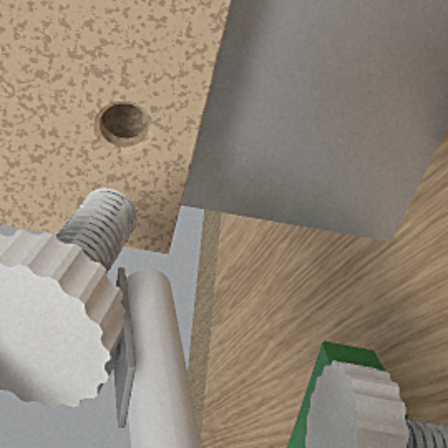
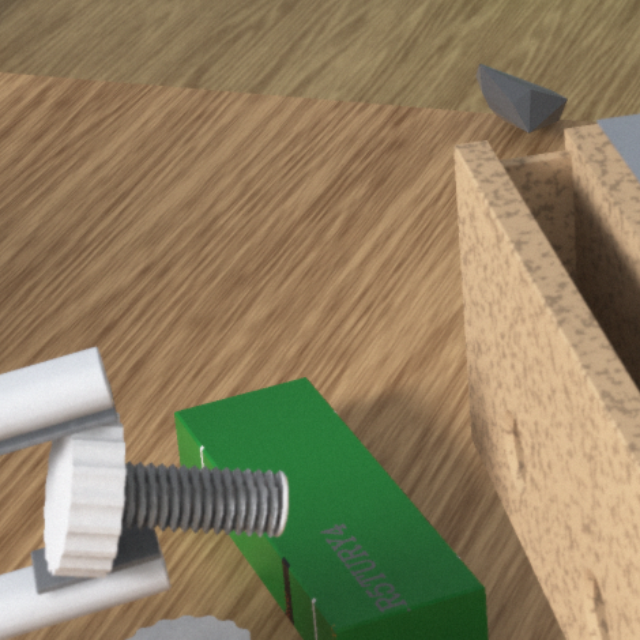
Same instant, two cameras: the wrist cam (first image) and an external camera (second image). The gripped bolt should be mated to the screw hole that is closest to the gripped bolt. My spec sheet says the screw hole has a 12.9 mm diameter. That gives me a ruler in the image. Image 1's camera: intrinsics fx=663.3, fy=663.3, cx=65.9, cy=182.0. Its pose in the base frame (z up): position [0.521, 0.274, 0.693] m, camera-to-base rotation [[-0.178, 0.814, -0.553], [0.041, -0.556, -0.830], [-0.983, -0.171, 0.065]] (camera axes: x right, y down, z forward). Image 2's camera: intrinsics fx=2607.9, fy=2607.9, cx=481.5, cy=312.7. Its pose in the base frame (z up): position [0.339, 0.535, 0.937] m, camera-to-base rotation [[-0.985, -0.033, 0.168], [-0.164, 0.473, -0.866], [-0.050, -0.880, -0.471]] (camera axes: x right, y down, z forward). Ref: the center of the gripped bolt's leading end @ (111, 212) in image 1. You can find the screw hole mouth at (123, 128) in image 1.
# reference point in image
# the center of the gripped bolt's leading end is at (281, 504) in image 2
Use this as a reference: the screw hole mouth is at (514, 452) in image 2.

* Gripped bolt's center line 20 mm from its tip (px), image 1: (72, 267)
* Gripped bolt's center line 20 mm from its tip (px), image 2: (169, 497)

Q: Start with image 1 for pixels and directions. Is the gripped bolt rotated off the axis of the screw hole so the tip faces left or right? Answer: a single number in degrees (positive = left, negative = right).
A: -15

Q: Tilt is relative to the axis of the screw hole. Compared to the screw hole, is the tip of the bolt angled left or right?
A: Right.

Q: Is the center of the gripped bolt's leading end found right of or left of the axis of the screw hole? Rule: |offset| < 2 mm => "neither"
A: neither
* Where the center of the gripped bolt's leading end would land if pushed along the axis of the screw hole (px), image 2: (520, 463)
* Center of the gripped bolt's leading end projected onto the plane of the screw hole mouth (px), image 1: (126, 116)
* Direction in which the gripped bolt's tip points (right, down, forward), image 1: [0.40, -0.46, 0.79]
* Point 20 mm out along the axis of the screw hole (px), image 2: (406, 470)

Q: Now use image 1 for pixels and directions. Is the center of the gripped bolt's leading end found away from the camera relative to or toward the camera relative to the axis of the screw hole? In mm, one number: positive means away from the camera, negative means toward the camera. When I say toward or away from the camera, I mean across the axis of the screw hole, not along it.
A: -3.6

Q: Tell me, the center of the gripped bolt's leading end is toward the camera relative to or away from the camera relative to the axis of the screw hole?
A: Toward
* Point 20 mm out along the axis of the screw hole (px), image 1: (117, 167)
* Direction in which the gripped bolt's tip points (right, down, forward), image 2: [0.95, 0.08, 0.31]
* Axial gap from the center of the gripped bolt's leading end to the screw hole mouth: 43.5 mm

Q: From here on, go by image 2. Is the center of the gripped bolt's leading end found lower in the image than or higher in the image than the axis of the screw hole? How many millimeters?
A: 2.1 mm lower

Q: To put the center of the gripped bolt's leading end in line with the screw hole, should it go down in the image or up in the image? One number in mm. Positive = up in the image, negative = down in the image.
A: 2.1
